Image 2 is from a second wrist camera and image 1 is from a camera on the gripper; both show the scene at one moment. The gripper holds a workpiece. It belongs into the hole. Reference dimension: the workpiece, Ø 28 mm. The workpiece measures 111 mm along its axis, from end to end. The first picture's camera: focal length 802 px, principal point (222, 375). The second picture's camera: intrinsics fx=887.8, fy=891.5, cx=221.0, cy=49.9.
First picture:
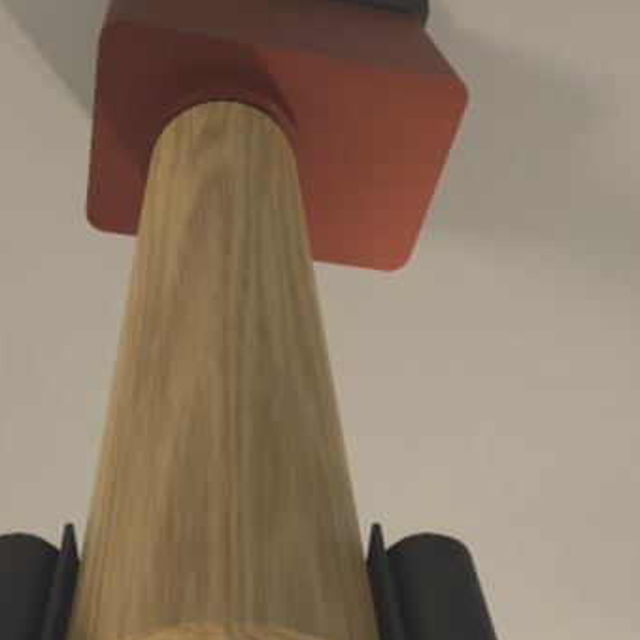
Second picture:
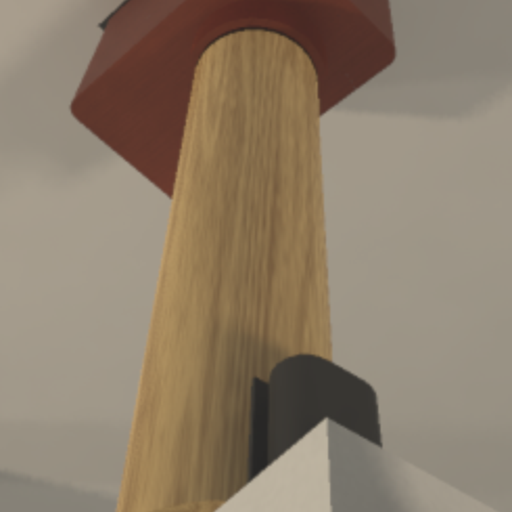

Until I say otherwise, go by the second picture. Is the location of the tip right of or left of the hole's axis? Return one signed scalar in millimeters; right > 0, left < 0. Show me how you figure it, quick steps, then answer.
Tip at (255, 84), hole at (255, 81)
Gap along the axis ≈ 1.6 mm
Pushed straight in, it lands at (255, 81)
Its miss has a component of 0.2 px left
Scale that way ≈ 4.38 px/mm
Offset = 0.2 / 4.38 = 0.0 mm
Final answer: 0.0
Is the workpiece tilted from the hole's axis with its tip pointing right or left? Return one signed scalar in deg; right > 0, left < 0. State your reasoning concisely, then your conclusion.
Tip at (255, 84)
50 mm back along its center line: (246, 231)
If it were straight, that would be at (235, 232)
The difference has a component of 10.3 px right
At about 5.63 px/mm, that's 10.3 / 5.63 = 1.8 mm
Its rear end leans asin(1.8 / 50) = 2° that way, so its tip points left
Final answer: -2
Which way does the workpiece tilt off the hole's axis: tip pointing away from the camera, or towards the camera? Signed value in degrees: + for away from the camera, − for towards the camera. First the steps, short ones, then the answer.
Tip at (255, 84)
50 mm back along its center line: (246, 231)
If it were straight, that would be at (235, 232)
The difference has a component of 2.3 px towards the camera
At about 4.33 px/mm, that's 2.3 / 4.33 = 0.5 mm
Its rear end leans asin(0.5 / 50) = 1° that way, so its tip points away from the camera
Final answer: +1
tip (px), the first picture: (222, 173)
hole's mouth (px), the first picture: (222, 169)
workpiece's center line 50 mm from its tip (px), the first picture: (222, 317)
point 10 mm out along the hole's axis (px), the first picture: (223, 193)
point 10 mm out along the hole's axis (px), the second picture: (252, 104)
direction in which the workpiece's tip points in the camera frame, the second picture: [0.07, -0.48, 0.87]
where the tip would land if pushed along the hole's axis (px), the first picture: (222, 170)
